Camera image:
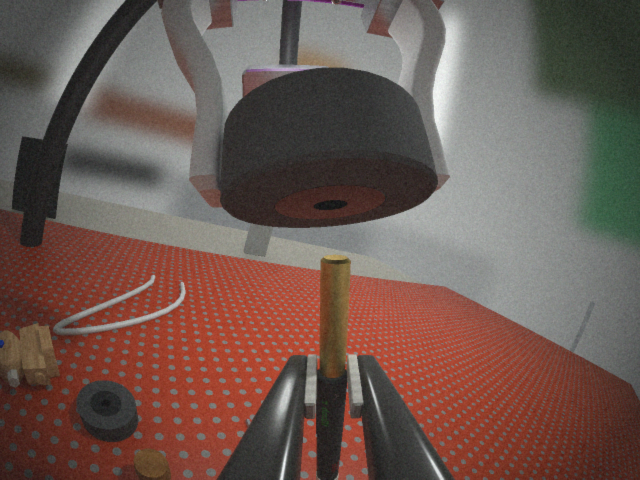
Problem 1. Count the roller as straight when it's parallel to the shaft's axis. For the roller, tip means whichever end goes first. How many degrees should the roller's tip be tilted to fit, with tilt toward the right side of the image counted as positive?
-6°
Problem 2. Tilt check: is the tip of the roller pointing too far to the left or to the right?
right
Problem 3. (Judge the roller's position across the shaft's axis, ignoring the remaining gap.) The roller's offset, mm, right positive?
-1 mm
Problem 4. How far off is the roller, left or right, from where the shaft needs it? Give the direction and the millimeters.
1 mm left
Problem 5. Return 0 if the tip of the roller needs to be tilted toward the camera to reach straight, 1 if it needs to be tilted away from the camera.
1
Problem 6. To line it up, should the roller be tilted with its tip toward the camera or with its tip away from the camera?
Tilt it 18° with its tip away from the camera.
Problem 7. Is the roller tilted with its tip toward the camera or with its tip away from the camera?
It's tilted 18° with its tip toward the camera.
